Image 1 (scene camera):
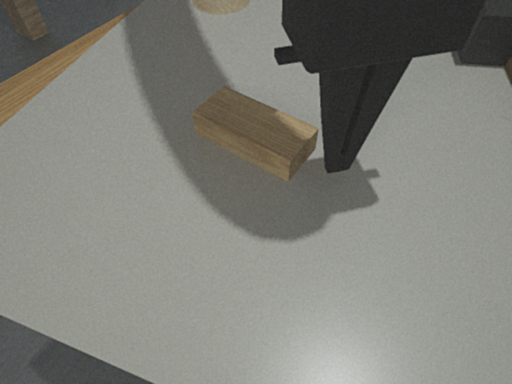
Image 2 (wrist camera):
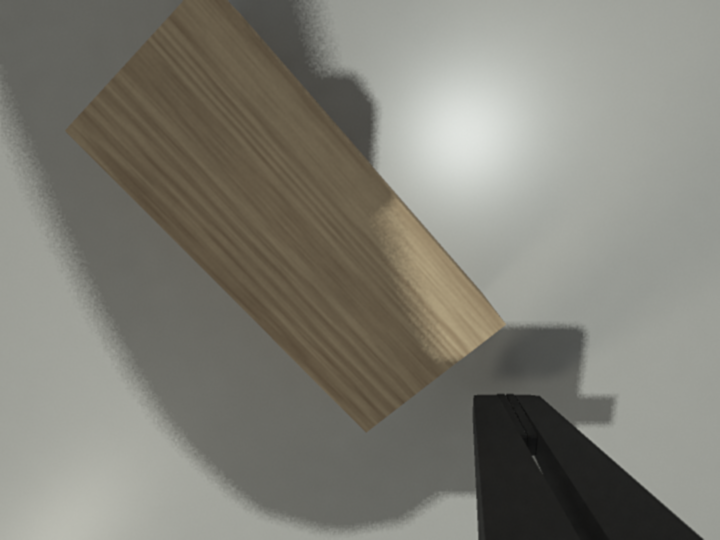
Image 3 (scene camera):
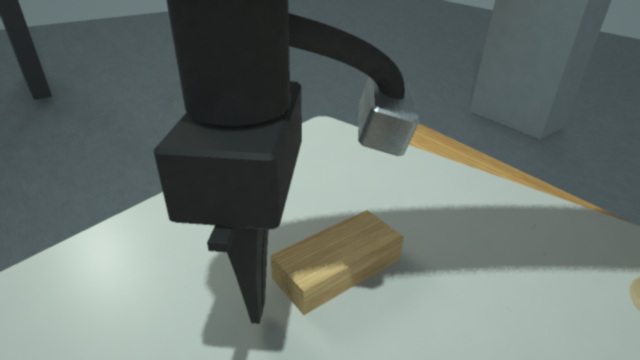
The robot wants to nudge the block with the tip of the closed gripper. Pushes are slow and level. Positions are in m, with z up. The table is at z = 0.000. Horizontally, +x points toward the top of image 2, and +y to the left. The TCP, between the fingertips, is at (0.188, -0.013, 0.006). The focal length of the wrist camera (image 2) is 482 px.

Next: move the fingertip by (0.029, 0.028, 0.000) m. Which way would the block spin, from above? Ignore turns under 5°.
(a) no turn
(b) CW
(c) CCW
a
